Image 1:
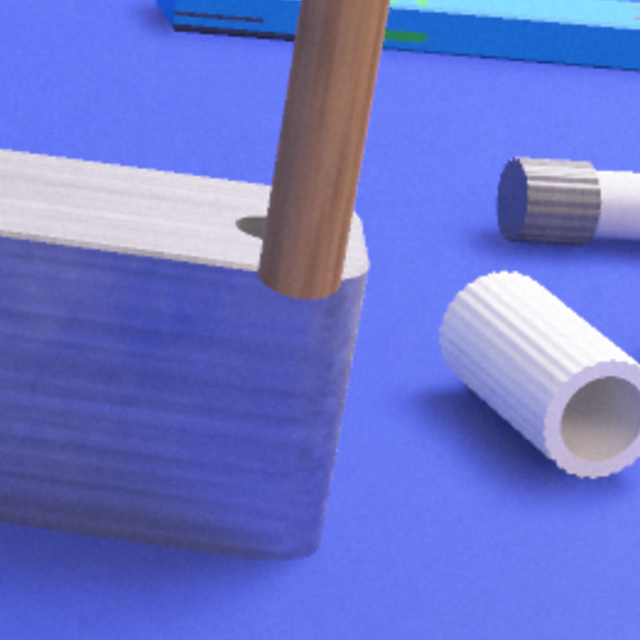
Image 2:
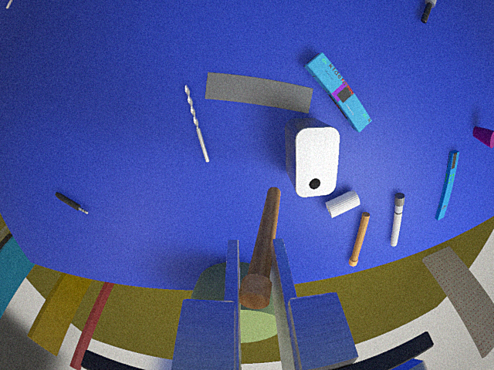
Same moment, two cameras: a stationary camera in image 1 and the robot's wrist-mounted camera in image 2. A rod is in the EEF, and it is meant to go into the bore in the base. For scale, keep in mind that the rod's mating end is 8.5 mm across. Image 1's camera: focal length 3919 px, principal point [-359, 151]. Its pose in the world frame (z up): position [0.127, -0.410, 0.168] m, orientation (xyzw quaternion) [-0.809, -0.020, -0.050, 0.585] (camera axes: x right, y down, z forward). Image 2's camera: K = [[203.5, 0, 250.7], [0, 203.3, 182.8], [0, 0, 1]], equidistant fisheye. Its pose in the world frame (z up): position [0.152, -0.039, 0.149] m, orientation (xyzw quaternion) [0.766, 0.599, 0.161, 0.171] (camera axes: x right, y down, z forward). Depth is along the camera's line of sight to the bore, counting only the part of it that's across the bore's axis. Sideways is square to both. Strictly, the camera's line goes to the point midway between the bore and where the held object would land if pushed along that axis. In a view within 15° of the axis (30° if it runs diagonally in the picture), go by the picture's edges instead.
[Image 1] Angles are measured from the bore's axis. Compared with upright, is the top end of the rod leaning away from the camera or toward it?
toward
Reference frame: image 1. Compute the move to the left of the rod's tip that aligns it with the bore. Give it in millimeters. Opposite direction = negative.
3
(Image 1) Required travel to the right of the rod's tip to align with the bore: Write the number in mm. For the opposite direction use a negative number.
-3
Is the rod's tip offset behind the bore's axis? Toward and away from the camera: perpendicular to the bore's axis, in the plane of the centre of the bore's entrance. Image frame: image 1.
No
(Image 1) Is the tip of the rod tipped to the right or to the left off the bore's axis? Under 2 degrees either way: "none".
none
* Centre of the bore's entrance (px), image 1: [275, 229]
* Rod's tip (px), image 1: [299, 276]
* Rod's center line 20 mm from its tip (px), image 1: [327, 108]
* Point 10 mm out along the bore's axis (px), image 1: [289, 143]
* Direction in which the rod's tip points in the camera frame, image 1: [-0.05, 0.86, 0.51]
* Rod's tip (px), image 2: [274, 192]
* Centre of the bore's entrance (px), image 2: [314, 183]
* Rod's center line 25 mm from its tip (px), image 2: [270, 215]
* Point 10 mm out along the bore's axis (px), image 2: [319, 191]
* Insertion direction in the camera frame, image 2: [-0.04, -0.46, 0.89]
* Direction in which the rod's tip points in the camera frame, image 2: [0.18, -0.45, 0.88]
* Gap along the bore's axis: 5 mm
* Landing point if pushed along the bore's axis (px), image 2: [273, 189]
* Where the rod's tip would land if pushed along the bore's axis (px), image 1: [292, 318]
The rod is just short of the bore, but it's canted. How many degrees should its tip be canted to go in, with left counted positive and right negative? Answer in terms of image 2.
+11°
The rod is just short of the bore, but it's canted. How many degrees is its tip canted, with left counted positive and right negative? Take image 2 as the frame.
-11°
